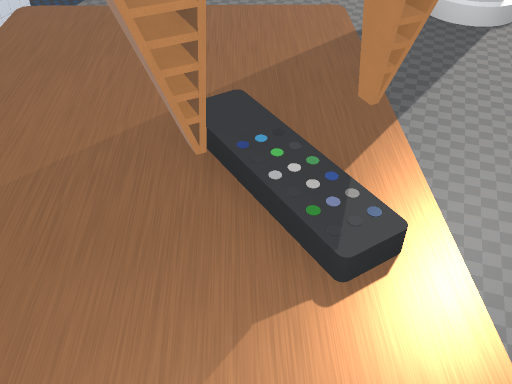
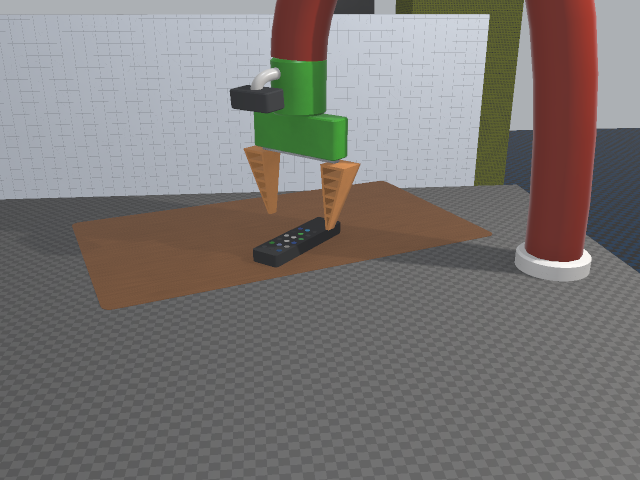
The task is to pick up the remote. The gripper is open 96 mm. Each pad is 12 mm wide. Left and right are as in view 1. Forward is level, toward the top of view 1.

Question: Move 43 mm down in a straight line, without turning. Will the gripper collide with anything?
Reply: Yes
